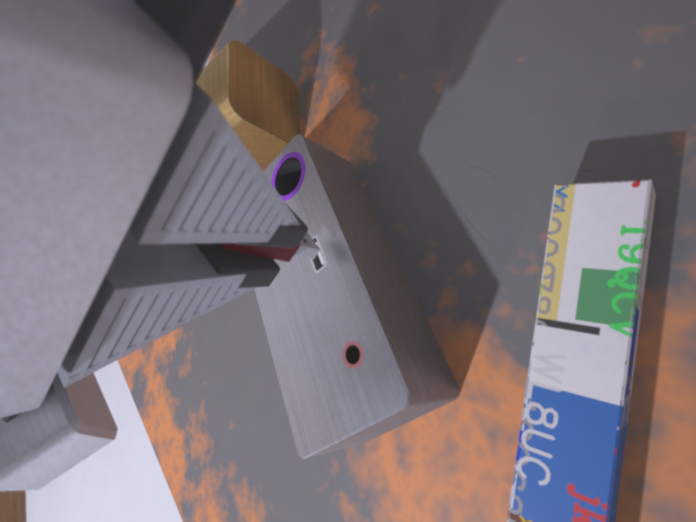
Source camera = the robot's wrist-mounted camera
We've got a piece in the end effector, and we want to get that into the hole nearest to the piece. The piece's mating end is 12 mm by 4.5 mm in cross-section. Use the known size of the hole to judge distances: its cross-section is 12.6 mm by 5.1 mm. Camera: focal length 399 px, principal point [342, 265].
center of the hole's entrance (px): [316, 254]
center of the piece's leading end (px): [309, 244]
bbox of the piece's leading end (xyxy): [298, 228, 321, 259]
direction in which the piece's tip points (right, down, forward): [0.64, 0.14, 0.75]
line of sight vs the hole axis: 47 degrees
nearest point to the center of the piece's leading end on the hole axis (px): [302, 250]
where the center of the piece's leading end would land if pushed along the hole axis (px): [323, 248]
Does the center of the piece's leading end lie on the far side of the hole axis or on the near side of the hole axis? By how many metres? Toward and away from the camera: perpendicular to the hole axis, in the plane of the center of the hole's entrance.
near side, 0.003 m
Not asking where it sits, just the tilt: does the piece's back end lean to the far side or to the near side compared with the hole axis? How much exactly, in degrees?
near side, 1 degree
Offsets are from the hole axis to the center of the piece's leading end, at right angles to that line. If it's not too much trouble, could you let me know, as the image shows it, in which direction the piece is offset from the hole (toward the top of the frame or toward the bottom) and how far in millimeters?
Toward the top of the frame, 3 mm
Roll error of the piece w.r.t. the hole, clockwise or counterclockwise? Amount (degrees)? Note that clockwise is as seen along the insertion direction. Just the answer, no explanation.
counterclockwise, 15 degrees
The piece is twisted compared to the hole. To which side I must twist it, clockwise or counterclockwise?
Clockwise
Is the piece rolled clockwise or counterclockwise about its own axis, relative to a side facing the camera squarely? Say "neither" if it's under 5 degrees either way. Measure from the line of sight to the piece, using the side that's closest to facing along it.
clockwise
